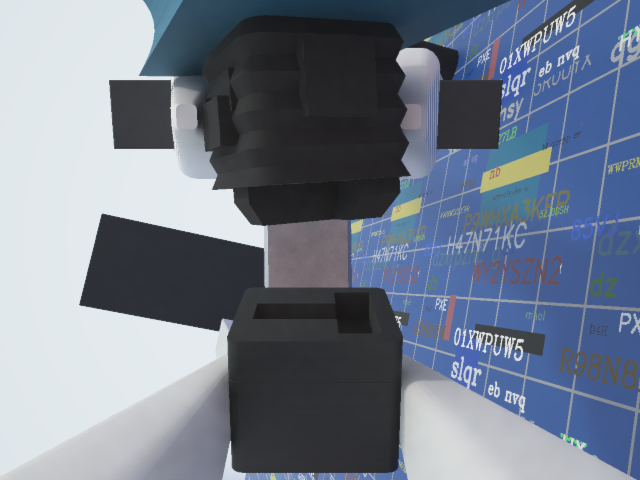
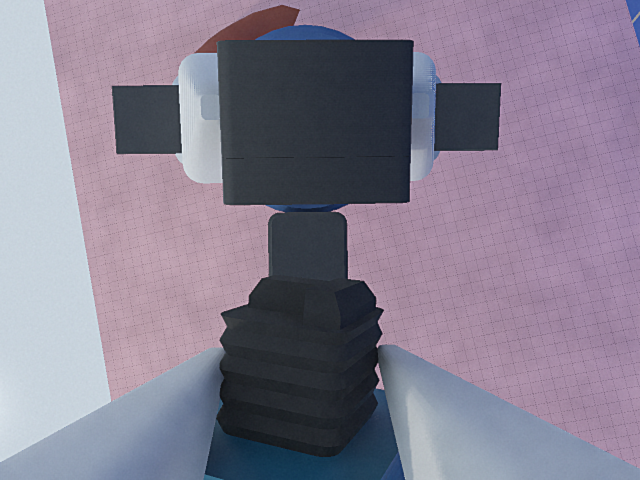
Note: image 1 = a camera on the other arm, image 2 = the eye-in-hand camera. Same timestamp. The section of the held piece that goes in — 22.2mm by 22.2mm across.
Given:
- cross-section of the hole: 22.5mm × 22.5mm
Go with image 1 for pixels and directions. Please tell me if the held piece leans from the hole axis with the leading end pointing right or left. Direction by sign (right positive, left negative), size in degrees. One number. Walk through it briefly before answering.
Leading end at (307, 220)
30 mm back along its center line: (295, 34)
If it were straight, that would be at (307, 29)
The difference has a component of 12.7 px left
At about 6.35 px/mm, that's 12.7 / 6.35 = 2.0 mm
Its back end leans asin(2.0 / 30) = 4° that way, so its leading end points right
Answer: 4
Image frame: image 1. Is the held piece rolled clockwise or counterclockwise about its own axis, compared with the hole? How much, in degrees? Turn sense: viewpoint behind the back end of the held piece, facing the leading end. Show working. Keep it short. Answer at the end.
Across its leading end, its midline runs from (256, 225) to (355, 216)
Matched to the hole, that would run from (254, 224) to (361, 216)
So it's rolled about 24° counterclockwise
Answer: Counterclockwise, 24 deg
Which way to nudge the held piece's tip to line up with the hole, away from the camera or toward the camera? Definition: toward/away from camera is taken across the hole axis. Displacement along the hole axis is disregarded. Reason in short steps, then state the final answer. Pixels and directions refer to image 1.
Leading end at (307, 220), hole at (315, 310)
Gap along the axis ≈ 18.9 mm
Pushed straight in, it lands at (308, 328)
Its miss has a component of 17.1 px toward the camera
Scale that way ≈ 1.98 px/mm
Offset = 17.1 / 1.98 = 8.6 mm
Answer: Away
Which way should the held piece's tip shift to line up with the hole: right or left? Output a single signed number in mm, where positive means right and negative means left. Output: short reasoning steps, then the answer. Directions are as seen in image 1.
Leading end at (307, 220), hole at (315, 310)
Gap along the axis ≈ 18.9 mm
Pushed straight in, it lands at (308, 328)
Its miss has a component of 6.9 px left
Scale that way ≈ 5.56 px/mm
Offset = 6.9 / 5.56 = 1.2 mm
Answer: 1.2
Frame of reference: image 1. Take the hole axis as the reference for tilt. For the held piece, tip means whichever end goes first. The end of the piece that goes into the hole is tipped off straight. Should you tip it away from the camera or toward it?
away
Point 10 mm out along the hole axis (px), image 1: (315, 259)
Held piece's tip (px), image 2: (308, 281)
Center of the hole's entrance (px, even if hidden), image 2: (314, 192)
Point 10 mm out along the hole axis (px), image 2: (315, 247)
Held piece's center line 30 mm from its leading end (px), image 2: (300, 427)
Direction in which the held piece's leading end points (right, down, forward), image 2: [0.06, -1.00, -0.07]
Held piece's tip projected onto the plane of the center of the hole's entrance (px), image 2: (307, 186)
